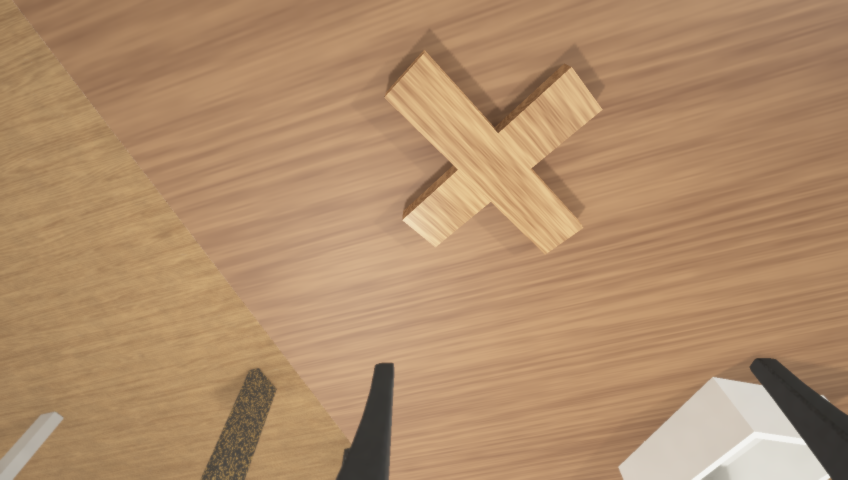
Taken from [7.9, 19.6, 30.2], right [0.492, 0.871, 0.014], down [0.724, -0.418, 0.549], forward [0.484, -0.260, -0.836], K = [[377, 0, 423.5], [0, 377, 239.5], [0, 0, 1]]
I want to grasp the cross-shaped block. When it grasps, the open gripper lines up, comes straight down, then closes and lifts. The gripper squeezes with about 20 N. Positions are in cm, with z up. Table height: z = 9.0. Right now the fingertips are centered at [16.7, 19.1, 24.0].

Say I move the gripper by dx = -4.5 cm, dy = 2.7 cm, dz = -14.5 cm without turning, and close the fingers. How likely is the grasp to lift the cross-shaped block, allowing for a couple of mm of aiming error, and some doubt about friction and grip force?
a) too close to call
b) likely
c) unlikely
c

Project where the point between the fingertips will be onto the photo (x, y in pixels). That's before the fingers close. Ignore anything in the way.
[498, 55]
